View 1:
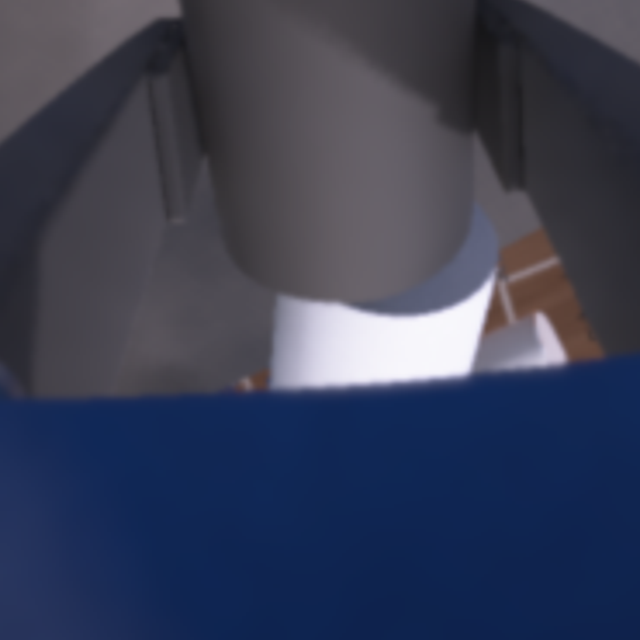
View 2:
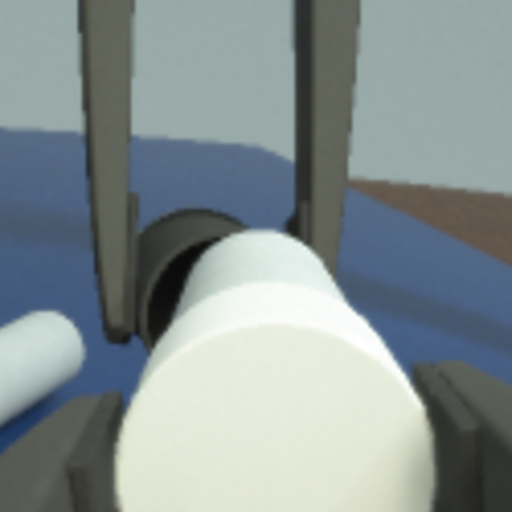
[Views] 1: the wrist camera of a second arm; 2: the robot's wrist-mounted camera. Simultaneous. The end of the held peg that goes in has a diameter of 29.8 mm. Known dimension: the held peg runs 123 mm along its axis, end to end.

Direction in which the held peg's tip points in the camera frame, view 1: [0.04, -0.82, -0.57]
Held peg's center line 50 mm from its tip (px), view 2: (264, 350)
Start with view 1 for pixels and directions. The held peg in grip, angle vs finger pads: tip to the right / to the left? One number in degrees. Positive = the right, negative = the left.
0.0
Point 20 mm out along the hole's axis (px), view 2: (242, 332)
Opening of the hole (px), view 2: (227, 317)
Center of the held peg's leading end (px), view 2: (259, 306)
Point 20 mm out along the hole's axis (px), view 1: (353, 314)
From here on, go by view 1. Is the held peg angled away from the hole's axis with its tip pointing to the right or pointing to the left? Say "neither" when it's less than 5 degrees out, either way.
Right
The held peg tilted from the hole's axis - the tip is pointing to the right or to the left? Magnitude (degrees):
Right, 8.5 degrees
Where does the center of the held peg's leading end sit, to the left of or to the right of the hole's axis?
Right
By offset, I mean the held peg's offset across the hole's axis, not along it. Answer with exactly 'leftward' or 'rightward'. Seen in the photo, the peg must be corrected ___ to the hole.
leftward
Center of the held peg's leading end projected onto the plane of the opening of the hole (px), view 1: (390, 223)
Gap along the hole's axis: 2.4 mm
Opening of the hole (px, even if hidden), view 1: (346, 213)
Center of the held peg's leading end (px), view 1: (390, 236)
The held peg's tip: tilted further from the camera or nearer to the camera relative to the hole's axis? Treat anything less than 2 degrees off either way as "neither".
neither
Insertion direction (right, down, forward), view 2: [-0.08, -0.28, 0.96]
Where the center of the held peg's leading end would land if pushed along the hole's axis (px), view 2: (257, 304)
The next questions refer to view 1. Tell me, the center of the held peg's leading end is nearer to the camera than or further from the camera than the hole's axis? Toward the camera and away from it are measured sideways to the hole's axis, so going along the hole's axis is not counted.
Nearer
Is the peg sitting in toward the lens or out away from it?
in
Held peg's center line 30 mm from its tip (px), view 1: (367, 377)
